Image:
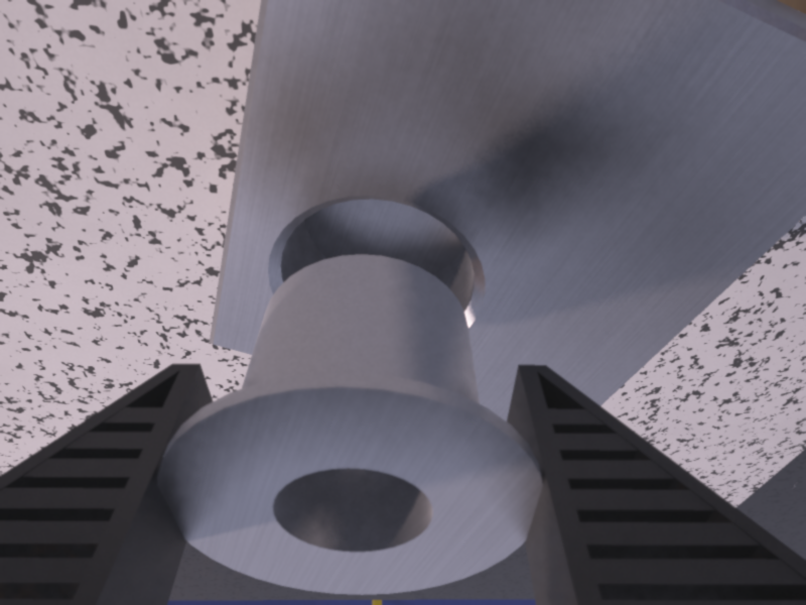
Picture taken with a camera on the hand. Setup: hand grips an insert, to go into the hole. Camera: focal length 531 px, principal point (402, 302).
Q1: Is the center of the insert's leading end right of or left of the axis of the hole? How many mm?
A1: left, 0.3 mm

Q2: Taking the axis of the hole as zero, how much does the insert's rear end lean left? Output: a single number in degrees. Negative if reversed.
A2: -3.4

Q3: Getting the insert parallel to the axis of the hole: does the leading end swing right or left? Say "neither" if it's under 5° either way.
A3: neither

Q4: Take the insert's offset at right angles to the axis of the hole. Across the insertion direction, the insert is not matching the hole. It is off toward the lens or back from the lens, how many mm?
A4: Toward the lens, 0.6 mm.

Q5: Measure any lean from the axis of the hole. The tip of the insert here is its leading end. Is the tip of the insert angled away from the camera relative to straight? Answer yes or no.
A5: yes

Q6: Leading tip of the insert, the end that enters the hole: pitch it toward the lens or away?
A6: Toward the lens
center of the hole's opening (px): (376, 289)
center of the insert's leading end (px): (366, 339)
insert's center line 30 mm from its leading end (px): (354, 494)
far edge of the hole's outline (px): (365, 352)
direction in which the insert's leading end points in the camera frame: [0.00, -0.63, 0.77]
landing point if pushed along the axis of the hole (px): (375, 286)
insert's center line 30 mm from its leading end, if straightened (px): (340, 501)
